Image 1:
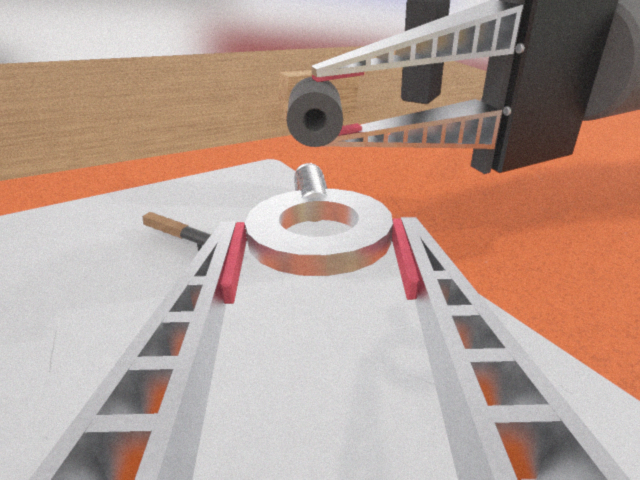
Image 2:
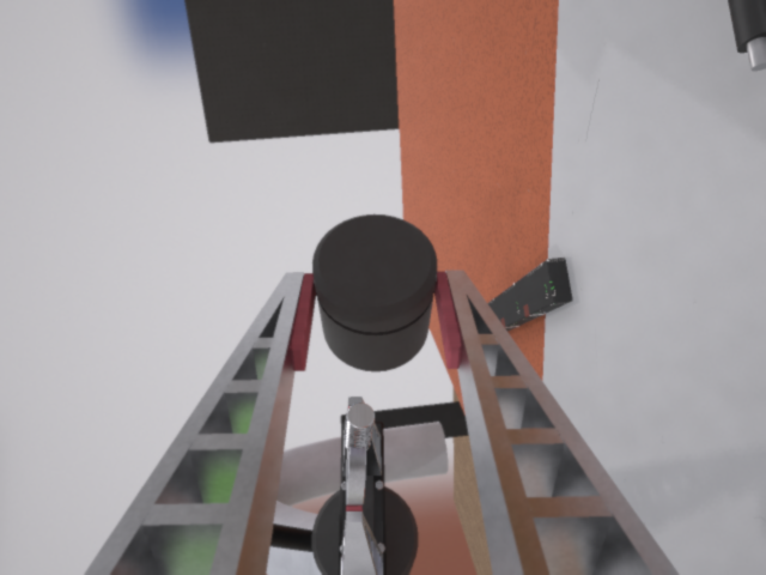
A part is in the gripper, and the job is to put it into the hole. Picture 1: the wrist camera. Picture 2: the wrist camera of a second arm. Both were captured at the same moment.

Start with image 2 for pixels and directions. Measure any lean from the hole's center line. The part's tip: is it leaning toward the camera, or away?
away
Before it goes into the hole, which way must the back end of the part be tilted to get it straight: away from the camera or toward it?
The back end must be tilted 5° away from the camera.
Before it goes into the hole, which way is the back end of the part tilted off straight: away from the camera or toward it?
The back end is tilted 5° toward the camera.
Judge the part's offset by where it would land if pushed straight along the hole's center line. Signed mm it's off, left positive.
5.5 mm
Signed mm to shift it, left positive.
-5.5 mm
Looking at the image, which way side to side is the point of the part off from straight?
Right
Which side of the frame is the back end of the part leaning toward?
Left
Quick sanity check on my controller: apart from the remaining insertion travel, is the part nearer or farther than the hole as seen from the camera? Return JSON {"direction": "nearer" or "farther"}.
{"direction": "farther"}
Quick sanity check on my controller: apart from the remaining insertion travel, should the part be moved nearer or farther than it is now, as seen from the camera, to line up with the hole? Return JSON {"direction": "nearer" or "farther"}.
{"direction": "nearer"}
